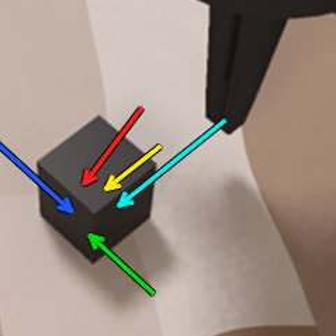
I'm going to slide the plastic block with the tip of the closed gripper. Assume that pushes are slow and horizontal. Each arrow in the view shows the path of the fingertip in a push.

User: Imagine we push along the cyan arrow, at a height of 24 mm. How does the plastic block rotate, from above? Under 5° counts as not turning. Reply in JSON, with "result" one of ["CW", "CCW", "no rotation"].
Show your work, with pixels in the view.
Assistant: The push goes from [224, 121] to [119, 205].
In the view, it goes mostly left.
The center of mass is at [95, 190]. Projected to the push's height, it's at [96, 180].
The push's line passes below the center of mass.
Pushing left, below the center of mass, turns it clockwise.
Answer: {"result": "CW"}
